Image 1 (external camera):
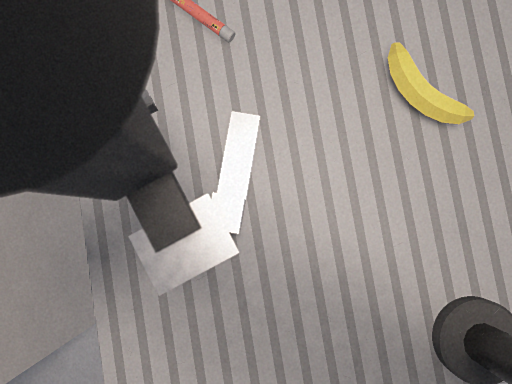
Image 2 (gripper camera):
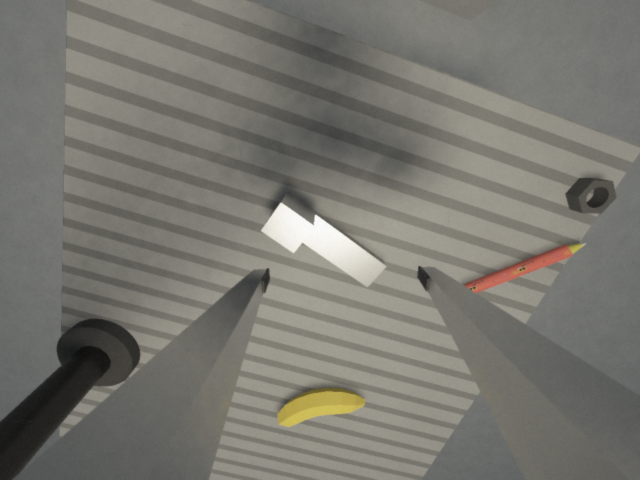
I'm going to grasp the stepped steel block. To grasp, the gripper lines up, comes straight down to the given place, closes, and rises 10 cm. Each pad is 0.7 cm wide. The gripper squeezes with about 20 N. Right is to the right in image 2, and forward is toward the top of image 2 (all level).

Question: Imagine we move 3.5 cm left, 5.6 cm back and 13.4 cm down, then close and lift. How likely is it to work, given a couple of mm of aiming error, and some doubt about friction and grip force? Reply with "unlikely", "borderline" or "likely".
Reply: unlikely
